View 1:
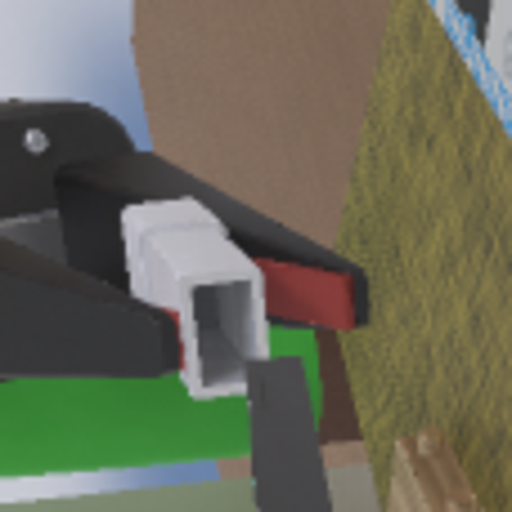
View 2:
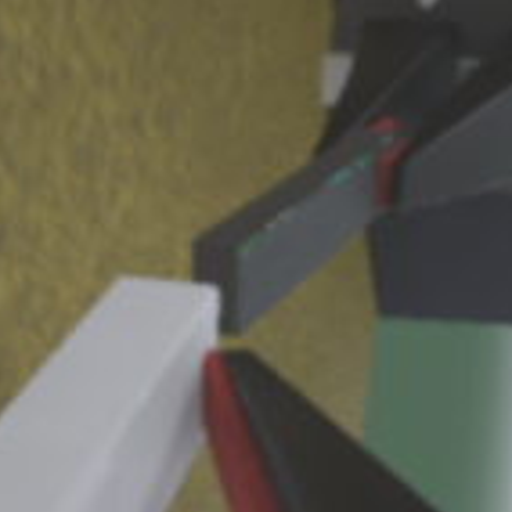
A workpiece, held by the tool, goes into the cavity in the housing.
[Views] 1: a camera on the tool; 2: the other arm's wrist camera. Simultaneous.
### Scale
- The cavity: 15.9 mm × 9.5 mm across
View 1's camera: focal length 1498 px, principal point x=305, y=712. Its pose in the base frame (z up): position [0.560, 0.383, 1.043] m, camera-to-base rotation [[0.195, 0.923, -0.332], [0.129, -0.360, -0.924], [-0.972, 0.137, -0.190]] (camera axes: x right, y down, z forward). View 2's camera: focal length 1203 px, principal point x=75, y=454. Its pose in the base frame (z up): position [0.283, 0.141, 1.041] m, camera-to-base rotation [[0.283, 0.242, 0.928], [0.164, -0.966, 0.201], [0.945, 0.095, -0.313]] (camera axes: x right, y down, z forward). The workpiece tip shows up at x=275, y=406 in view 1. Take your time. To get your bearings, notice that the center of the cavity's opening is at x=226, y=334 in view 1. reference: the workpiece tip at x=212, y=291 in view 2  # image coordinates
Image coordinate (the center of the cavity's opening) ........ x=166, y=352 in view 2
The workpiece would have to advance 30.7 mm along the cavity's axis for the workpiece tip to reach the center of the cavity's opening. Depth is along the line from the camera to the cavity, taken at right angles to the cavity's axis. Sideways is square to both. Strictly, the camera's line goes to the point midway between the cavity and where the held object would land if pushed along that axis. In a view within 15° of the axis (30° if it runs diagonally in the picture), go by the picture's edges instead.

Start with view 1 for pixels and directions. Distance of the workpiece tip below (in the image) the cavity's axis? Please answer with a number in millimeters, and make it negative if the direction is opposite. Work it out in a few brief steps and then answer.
Leading end at x=275, y=406, cavity at x=226, y=334
Gap along the axis ≈ 30.7 mm
Pushed straight in, it lands at x=239, y=358
Its miss has a component of 25.4 px down in the image
Scale that way ≈ 6.34 px/mm
Offset = 25.4 / 6.34 = 4.0 mm
=> 4.0

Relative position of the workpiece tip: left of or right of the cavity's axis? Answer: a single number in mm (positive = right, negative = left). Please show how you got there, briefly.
Leading end at x=275, y=406, cavity at x=226, y=334
Gap along the axis ≈ 30.7 mm
Pushed straight in, it lands at x=239, y=358
Its miss has a component of 12.9 px right
Scale that way ≈ 6.28 px/mm
Offset = 12.9 / 6.28 = 2.1 mm
=> 2.1

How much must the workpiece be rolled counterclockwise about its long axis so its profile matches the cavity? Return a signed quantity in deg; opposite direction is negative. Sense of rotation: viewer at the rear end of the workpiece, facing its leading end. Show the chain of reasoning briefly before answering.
Across its leading end, its midline runs from x=251, y=407 to x=299, y=404
Matched to the cavity, that would run from x=251, y=408 to x=299, y=404
So it's rolled about 2° clockwise
=> 2

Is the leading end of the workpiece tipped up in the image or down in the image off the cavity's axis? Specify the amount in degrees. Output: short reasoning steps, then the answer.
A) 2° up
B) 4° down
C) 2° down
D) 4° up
Leading end at x=275, y=406
30 mm back along its center line: x=286, y=483
If it were straight, that would be at x=321, y=465
The difference has a component of 16.3 px down in the image
At about 7.84 px/mm, that's 16.3 / 7.84 = 2.1 mm
Its rear end leans asin(2.1 / 30) = 4° that way, so its leading end points up in the image
=> D
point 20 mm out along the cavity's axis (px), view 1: x=247, y=361
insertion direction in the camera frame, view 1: [-0.20, -0.43, 0.88]
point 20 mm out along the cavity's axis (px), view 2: x=206, y=293
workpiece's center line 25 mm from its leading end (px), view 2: x=272, y=245
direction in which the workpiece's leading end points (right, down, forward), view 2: [-0.48, 0.41, -0.78]
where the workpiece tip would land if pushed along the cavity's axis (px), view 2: x=153, y=380

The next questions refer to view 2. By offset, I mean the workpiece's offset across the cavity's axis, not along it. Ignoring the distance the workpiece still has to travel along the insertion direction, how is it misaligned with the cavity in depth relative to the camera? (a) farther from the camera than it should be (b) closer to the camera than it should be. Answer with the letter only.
a

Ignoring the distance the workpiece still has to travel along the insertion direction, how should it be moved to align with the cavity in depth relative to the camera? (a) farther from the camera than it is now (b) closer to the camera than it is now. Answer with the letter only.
b
